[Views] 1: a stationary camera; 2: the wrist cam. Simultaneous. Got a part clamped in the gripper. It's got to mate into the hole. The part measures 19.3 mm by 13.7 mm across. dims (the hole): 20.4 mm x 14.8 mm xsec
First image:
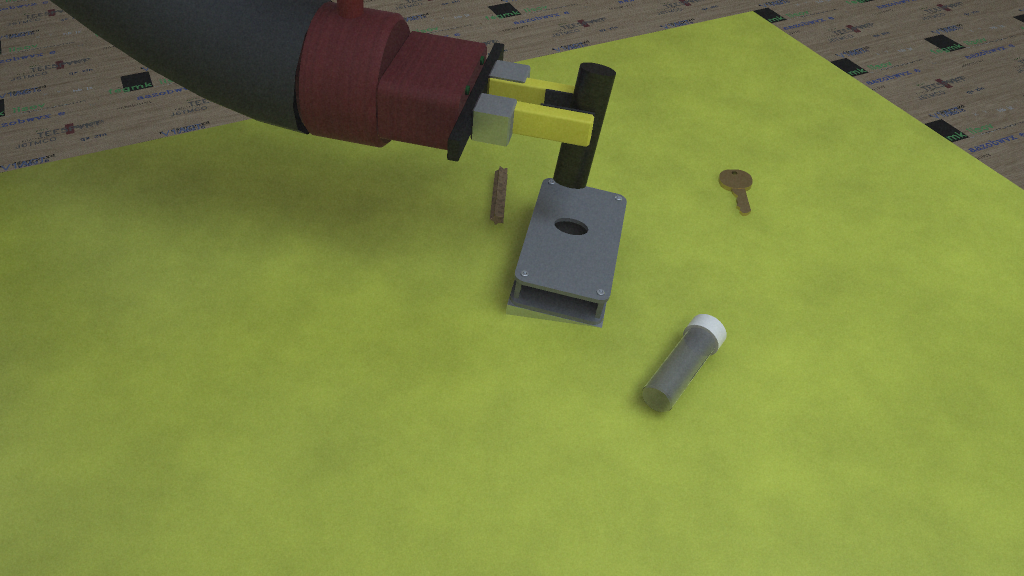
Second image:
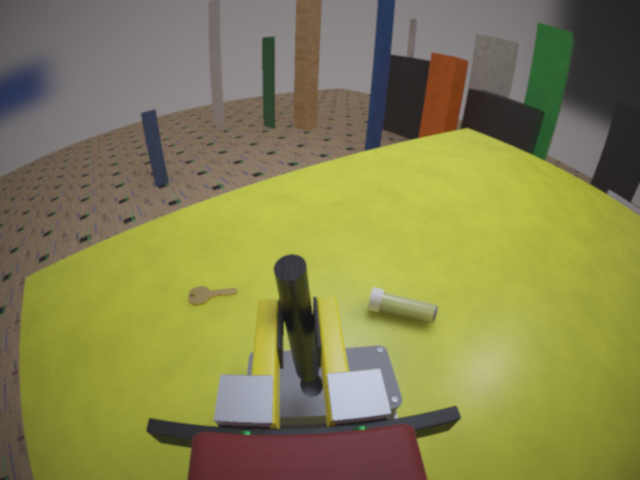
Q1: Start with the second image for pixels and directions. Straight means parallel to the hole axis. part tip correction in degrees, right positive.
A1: -6

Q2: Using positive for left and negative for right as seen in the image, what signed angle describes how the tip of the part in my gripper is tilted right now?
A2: -6°

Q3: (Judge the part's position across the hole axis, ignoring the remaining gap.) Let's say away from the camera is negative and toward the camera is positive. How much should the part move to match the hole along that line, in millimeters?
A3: -7.1 mm

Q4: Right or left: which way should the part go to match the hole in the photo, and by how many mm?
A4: Right, 2.4 mm

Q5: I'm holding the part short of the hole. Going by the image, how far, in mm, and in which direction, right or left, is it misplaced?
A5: 2.4 mm, left
